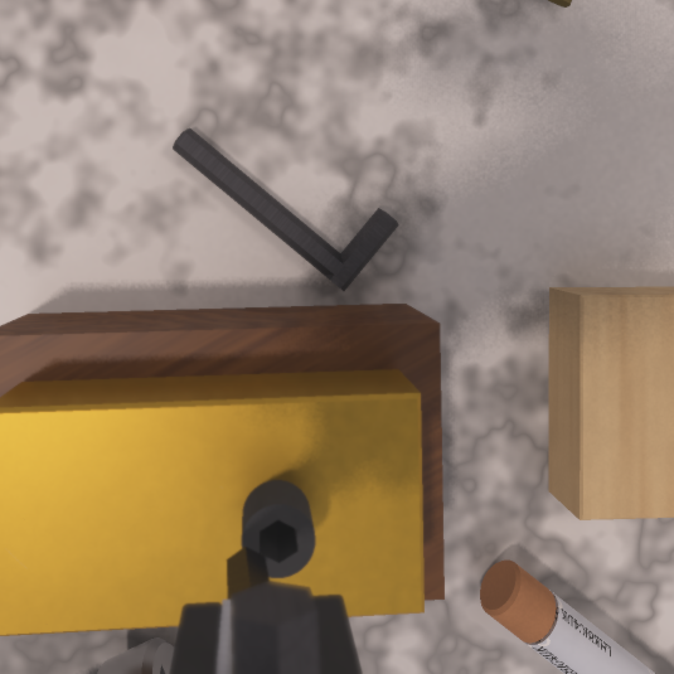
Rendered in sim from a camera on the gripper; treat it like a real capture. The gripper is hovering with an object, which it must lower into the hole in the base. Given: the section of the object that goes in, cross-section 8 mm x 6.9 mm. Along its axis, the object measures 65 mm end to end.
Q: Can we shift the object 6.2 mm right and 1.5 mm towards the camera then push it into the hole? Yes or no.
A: No. Tilt the object's rear end 3.7° left and 8.9° away from the camera, pivoting on its tip. Then make that move, and guide it straight in.
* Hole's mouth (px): [278, 541]
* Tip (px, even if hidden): [245, 568]
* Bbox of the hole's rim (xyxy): [259, 520, 297, 562]
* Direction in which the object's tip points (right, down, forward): [-0.11, 0.15, 0.98]
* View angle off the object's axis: 21.7°
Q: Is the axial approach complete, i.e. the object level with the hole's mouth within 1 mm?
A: No
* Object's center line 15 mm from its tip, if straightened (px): [244, 625]
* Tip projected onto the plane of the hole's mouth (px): [246, 551]
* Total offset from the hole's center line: 6.4 mm
